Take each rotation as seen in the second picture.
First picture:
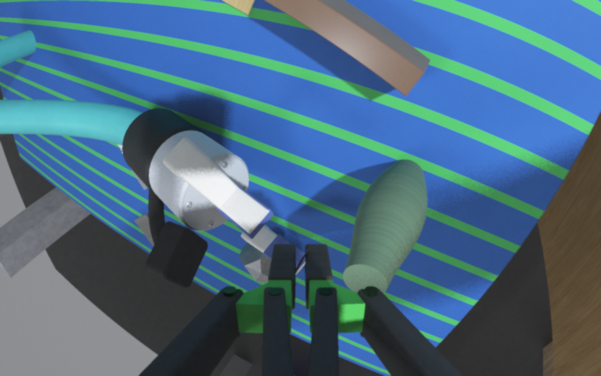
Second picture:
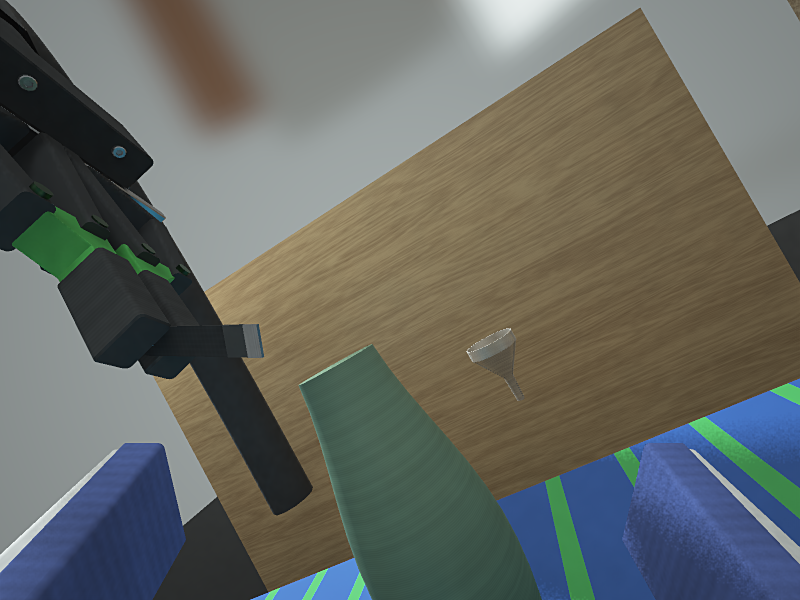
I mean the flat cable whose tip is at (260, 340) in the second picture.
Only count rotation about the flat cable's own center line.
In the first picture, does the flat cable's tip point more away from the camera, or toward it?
away

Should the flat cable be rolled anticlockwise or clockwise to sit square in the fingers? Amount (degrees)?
clockwise, 31 degrees
